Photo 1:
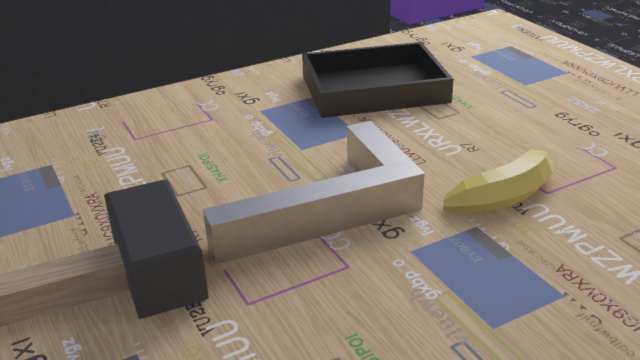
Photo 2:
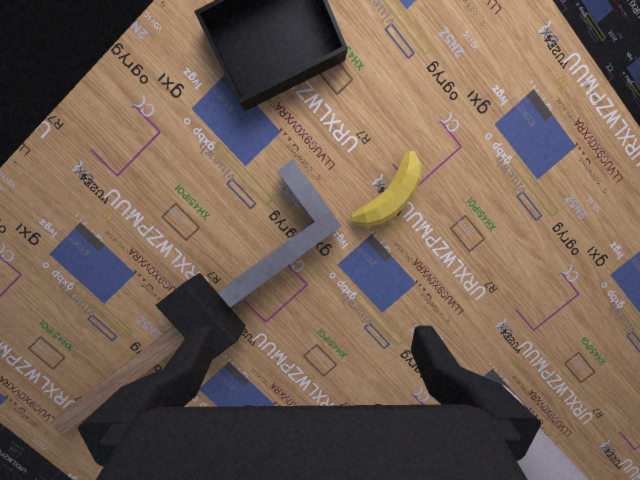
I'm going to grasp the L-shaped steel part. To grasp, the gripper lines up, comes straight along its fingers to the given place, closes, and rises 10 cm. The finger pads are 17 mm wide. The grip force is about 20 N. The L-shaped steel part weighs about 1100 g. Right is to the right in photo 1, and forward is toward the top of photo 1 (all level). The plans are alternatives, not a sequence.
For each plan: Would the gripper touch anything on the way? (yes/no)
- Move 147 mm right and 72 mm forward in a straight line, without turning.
no
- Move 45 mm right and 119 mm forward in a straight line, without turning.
no
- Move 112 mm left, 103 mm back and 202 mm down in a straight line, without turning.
yes
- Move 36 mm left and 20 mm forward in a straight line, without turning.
no
